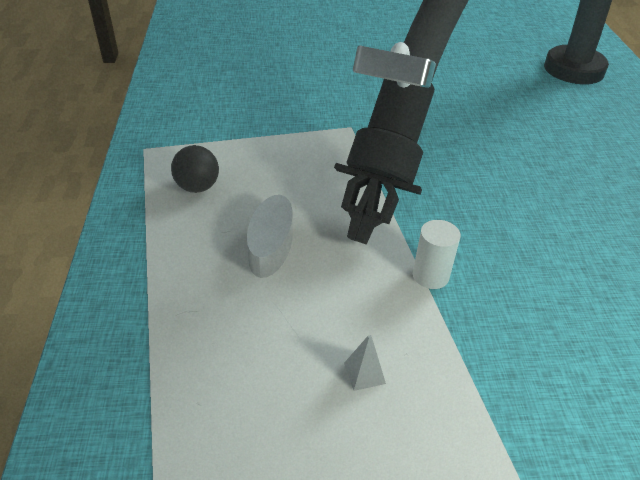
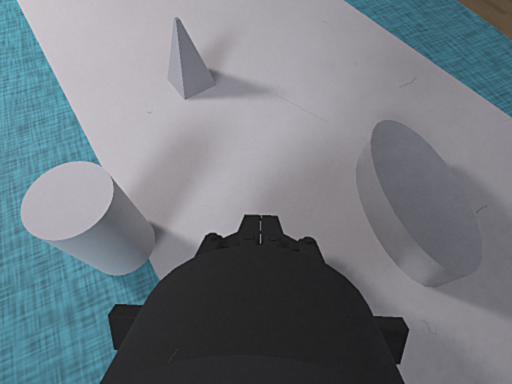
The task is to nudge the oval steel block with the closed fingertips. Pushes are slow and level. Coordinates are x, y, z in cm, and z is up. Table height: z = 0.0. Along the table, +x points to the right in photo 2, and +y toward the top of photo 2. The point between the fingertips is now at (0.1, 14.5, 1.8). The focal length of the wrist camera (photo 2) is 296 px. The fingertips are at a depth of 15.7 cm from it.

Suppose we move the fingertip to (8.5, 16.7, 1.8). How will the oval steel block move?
It slides along with almost no turn.

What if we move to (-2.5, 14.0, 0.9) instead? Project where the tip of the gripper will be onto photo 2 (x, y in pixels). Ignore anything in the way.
(212, 247)

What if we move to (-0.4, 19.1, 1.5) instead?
(252, 164)

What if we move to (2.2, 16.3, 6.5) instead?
(311, 153)
